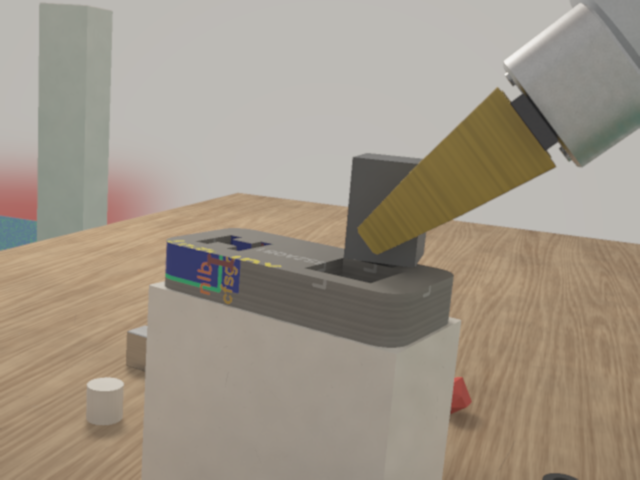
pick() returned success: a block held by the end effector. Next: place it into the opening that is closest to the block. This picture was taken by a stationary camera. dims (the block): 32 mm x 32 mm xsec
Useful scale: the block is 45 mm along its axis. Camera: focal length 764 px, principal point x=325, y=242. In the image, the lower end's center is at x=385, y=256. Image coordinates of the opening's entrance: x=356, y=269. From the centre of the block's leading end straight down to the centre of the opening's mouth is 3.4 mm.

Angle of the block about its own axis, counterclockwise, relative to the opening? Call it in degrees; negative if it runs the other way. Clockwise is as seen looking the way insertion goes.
18
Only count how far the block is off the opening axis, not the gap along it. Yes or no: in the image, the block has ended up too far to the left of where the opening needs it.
No
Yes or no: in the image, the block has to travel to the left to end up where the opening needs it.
Yes
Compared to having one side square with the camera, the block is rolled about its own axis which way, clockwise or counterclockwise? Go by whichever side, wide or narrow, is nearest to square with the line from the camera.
Clockwise
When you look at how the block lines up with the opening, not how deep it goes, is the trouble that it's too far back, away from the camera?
Yes
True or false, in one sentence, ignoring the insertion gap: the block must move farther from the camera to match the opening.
False, it must not move farther from the camera.
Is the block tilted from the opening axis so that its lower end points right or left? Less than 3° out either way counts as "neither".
neither
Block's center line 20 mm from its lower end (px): x=389, y=213
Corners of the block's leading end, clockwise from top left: x=343, y=258, x=358, y=245, x=423, y=254, x=414, y=267
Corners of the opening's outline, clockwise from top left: x=303, y=268, x=343, y=257, x=406, y=271, x=370, y=283
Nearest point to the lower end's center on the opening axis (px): x=356, y=262
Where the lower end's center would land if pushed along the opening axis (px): x=384, y=263
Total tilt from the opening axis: 0°
